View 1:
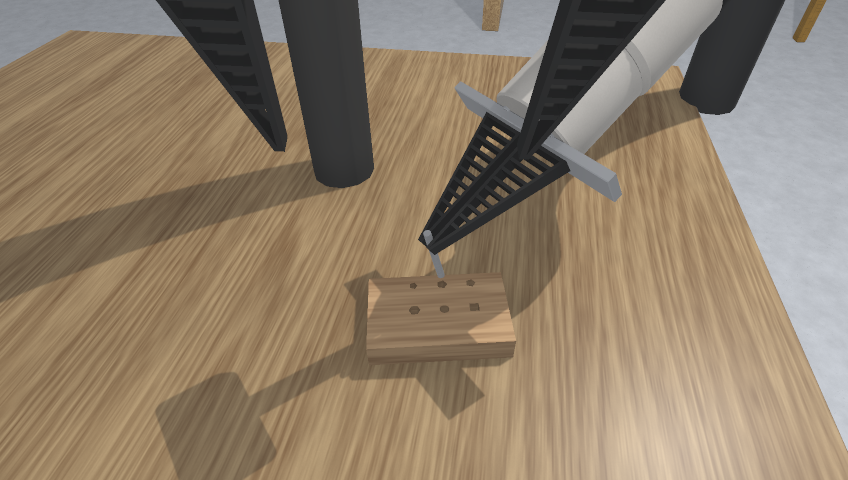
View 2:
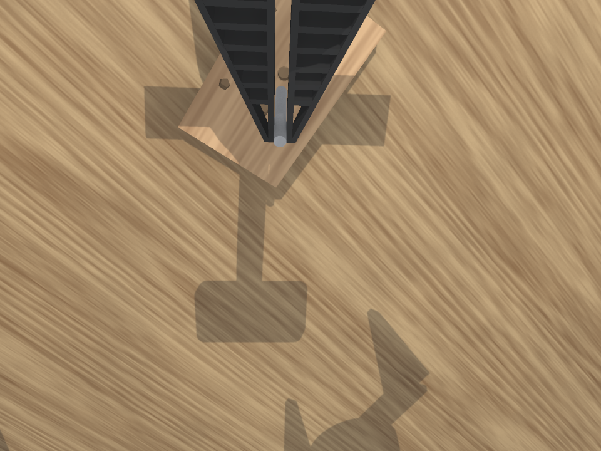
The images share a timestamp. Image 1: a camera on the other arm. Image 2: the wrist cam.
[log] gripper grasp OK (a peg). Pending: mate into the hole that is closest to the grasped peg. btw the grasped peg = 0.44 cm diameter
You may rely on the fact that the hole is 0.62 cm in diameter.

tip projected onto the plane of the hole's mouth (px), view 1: (440, 308)
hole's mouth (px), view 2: (284, 74)
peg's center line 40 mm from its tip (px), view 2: (280, 138)
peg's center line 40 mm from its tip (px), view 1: (427, 235)
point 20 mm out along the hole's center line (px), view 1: (444, 288)
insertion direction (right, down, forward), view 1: [0.02, 0.72, 0.69]
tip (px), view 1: (441, 275)
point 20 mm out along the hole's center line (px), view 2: (284, 80)
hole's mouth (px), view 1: (444, 308)
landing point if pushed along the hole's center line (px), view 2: (281, 78)
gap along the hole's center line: 33 mm
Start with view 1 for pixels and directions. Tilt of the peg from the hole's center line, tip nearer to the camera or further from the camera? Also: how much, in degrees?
further, 8.4°
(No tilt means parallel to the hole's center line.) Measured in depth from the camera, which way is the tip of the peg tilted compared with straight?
Away from the camera
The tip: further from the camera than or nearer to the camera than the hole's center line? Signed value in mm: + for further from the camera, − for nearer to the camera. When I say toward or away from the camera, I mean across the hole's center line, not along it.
0
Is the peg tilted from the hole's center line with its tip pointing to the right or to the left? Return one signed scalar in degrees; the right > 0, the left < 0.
10.9
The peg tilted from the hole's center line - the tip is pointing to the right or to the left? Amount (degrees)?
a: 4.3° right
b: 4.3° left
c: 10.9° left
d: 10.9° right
d
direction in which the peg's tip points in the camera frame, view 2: [-0.02, -0.63, 0.77]
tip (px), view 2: (281, 90)
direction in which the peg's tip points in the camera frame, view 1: [0.21, 0.61, 0.77]
